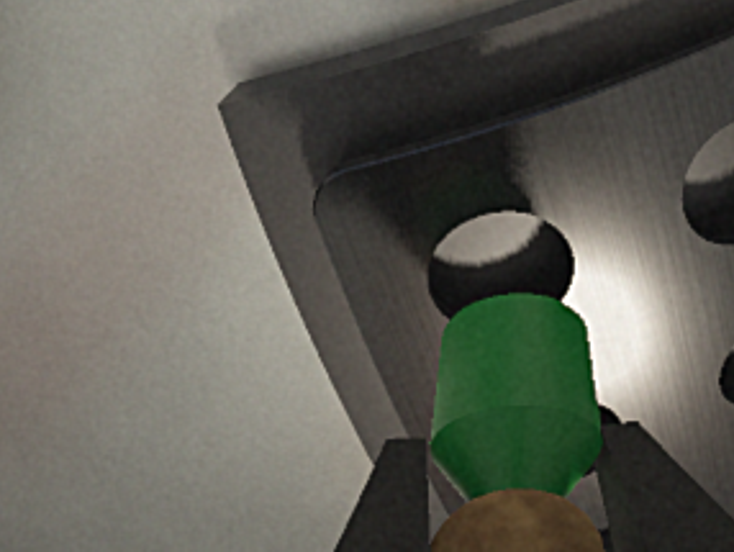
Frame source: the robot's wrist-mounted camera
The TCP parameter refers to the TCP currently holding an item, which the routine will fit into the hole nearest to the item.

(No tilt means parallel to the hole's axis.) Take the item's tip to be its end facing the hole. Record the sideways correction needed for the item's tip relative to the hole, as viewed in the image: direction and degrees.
Left, 9°
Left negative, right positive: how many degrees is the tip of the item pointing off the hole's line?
9°
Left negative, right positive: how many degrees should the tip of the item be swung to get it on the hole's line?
-9°
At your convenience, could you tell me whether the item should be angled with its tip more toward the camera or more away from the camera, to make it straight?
Away
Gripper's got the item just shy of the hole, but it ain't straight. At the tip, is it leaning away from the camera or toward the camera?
Toward
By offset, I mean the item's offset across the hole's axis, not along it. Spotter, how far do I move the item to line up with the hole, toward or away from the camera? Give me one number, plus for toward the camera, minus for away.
+2 mm
